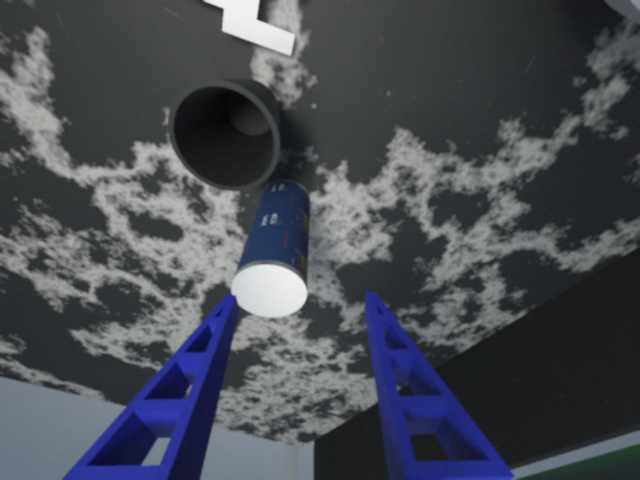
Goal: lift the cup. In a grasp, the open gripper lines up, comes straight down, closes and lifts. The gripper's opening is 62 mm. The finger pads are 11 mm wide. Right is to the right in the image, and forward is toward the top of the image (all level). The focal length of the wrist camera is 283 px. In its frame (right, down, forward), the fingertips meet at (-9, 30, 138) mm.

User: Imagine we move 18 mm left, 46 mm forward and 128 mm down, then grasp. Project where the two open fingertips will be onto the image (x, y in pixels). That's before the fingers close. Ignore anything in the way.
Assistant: (241, 131) and (323, 129)

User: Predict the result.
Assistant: It's held firmly, and lifts cleanly.
